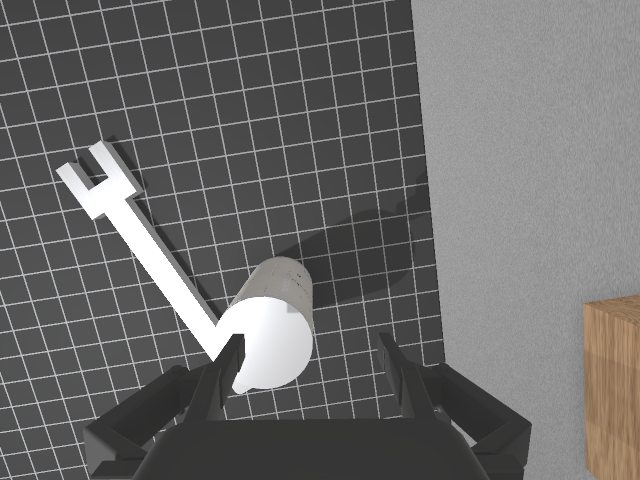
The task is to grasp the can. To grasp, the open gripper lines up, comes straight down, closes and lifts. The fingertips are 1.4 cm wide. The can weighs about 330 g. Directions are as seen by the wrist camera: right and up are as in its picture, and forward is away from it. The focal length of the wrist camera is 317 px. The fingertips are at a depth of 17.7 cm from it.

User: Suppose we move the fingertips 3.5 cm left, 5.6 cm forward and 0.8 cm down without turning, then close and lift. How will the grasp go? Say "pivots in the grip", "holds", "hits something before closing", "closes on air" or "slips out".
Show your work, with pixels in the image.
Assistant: Open fingertips: (214, 330) and (316, 330)
Their height above the table: 10.1 cm
Way in: clear.
The fingers overlap it by 2.1 cm from their tips.
Width at the pads: 6.5 cm
Once gripped, the pads press on it head-on.
Weight: about 330 g
Center of mass: (274, 309), 0.1 cm horizontally from the middle of where it's gripped
The pads can hold that.
Answer: holds
